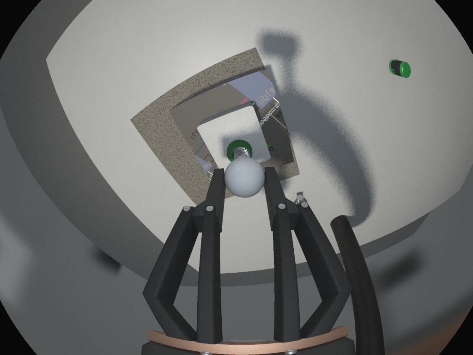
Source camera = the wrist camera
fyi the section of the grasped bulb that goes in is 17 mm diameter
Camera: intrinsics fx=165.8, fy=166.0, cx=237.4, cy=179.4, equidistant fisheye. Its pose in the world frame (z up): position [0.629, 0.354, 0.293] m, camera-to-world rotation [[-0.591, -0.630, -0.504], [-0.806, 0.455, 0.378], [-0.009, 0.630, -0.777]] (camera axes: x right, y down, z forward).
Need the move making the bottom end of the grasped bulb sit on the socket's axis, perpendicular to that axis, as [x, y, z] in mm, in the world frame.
[-3.0, 4.8, 0.0]

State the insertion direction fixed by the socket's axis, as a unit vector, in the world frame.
[0.00, 0.00, -1.00]

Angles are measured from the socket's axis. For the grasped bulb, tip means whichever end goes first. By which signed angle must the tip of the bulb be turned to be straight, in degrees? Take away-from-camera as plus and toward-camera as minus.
+3.0°

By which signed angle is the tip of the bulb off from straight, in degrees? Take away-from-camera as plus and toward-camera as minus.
-3.0°

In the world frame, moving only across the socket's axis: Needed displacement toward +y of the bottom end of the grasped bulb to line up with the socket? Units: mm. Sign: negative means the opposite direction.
4.8

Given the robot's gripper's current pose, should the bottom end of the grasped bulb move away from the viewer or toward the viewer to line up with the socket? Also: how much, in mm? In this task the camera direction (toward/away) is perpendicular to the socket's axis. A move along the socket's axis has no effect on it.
away, 5.2 mm

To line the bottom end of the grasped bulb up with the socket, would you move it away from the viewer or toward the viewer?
away

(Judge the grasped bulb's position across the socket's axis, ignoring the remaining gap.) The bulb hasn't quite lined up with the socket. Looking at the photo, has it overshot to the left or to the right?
It has overshot to the right.

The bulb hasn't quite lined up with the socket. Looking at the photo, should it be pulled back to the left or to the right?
It should be pulled back to the left.

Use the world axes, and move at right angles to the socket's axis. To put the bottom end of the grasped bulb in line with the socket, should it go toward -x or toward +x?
-x

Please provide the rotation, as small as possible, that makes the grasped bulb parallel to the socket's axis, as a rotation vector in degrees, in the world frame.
[-1, 4, 0]

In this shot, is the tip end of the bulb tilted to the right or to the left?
It's tilted to the left.
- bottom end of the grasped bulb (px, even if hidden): (241, 153)
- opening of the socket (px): (239, 153)
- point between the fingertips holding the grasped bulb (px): (244, 176)
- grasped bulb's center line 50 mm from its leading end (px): (245, 187)
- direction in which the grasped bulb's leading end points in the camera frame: [-0.05, -0.67, 0.74]
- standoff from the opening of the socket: 8.1 mm
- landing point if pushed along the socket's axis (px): (241, 149)
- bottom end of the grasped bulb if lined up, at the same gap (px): (239, 157)
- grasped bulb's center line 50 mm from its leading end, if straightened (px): (242, 184)
